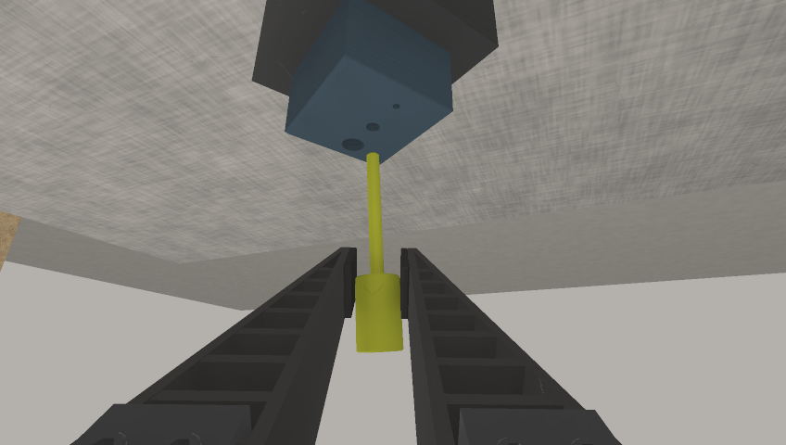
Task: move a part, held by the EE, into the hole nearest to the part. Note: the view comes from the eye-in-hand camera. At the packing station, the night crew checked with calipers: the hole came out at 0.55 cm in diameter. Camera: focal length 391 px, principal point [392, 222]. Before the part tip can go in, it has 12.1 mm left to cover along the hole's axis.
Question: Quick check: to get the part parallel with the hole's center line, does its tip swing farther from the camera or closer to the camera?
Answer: farther

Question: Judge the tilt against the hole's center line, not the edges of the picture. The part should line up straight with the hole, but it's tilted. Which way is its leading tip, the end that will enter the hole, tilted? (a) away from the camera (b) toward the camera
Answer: b

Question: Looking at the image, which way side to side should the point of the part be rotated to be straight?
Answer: Right

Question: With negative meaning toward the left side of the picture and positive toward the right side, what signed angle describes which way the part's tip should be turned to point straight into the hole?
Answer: +4°

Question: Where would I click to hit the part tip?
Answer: [372, 154]

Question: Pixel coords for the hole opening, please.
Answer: [373, 127]

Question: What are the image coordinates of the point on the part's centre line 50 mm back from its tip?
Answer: [377, 288]

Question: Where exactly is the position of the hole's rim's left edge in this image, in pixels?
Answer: [365, 126]

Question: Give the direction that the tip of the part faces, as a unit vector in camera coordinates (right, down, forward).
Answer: [-0.05, -0.96, 0.29]

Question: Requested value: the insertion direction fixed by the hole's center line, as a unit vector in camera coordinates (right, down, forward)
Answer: [0.01, -0.93, 0.37]

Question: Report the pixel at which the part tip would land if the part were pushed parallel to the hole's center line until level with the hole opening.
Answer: [373, 126]

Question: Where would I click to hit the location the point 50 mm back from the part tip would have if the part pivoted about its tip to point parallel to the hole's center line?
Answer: [367, 286]

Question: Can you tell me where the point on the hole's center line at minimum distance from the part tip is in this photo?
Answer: [372, 154]

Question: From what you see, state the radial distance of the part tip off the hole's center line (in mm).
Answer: 0 mm
